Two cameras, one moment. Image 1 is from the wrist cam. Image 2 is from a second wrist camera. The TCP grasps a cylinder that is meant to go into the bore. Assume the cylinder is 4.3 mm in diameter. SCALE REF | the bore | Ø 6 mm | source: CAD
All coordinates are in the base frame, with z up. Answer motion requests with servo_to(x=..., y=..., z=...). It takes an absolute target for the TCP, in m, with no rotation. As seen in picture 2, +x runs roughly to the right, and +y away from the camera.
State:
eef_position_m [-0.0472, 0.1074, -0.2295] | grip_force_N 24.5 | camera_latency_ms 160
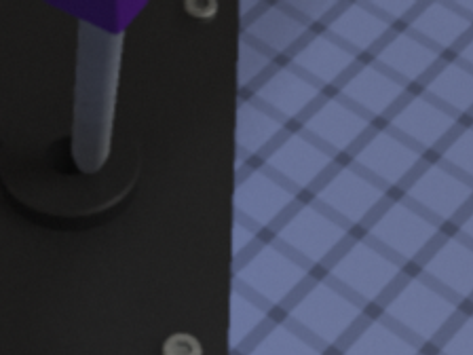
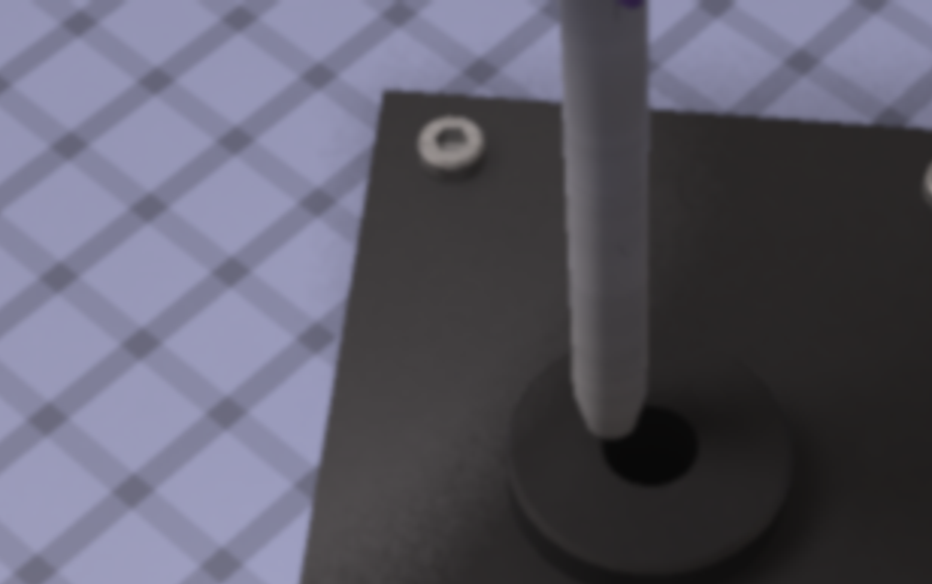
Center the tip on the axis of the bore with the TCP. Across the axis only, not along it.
servo_to(x=-0.0448, y=0.1059, z=-0.2295)
